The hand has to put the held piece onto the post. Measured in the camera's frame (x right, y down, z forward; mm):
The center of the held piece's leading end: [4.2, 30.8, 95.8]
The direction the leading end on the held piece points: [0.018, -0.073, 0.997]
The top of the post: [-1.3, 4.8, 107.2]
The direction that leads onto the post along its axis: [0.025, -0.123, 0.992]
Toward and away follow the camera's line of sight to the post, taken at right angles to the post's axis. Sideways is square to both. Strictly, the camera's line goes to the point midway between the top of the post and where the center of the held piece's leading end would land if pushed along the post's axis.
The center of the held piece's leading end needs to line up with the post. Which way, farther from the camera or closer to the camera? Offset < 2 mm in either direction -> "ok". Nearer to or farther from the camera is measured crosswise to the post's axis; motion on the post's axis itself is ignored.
Closer
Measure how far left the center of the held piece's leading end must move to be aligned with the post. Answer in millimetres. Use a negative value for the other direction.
6.7
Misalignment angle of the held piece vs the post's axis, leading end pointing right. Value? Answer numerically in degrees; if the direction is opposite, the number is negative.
0
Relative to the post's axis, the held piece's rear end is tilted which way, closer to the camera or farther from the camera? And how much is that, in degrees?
3° closer
